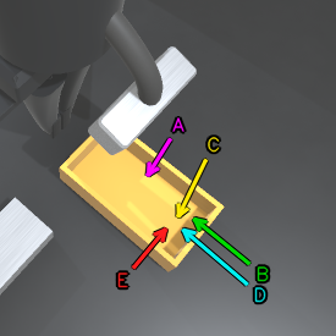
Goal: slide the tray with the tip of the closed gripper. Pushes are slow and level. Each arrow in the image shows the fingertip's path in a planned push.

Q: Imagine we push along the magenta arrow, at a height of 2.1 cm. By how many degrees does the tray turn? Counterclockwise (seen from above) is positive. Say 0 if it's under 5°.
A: 0

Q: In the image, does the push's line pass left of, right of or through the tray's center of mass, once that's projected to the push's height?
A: Through it

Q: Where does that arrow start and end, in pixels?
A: From (169, 139) to (148, 174)
